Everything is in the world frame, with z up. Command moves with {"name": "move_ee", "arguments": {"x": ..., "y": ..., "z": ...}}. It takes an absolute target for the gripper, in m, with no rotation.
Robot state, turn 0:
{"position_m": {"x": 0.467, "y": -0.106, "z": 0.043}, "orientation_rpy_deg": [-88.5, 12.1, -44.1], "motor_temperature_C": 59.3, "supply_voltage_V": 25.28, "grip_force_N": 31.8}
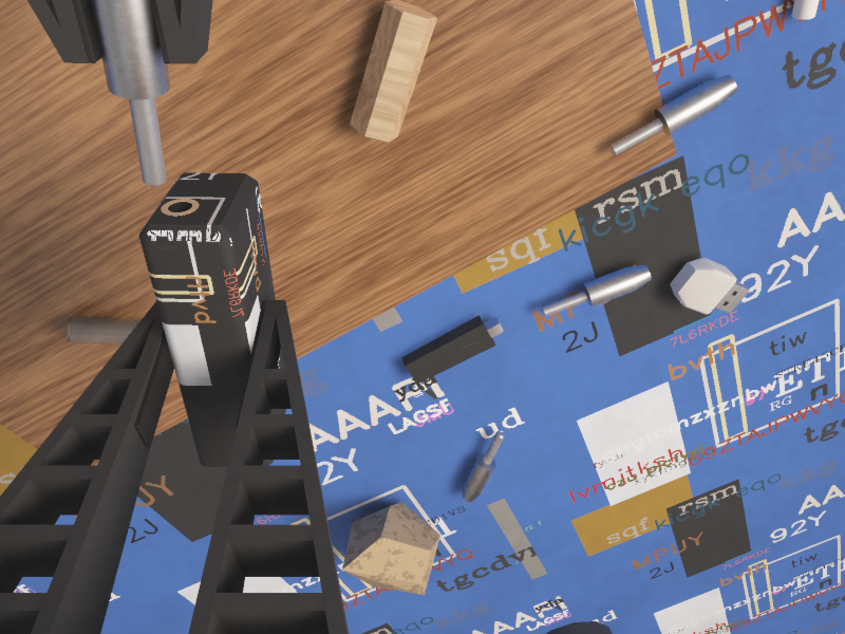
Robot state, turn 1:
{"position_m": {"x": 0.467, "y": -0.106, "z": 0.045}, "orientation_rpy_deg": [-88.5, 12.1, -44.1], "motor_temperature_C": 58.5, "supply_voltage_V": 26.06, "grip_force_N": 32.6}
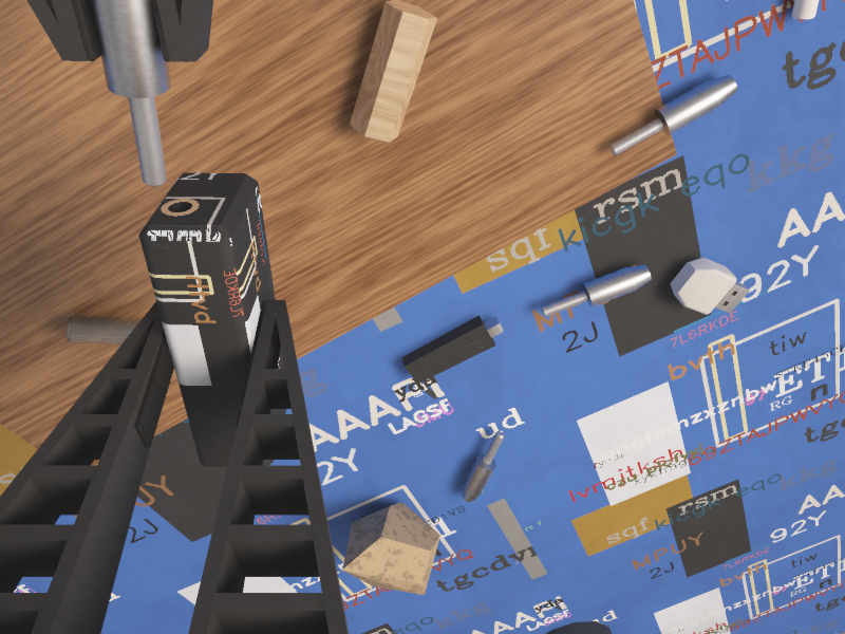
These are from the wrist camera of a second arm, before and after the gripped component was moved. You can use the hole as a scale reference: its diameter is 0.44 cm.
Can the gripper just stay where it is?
{"name": "move_ee", "arguments": {"x": 0.467, "y": -0.106, "z": 0.045}}
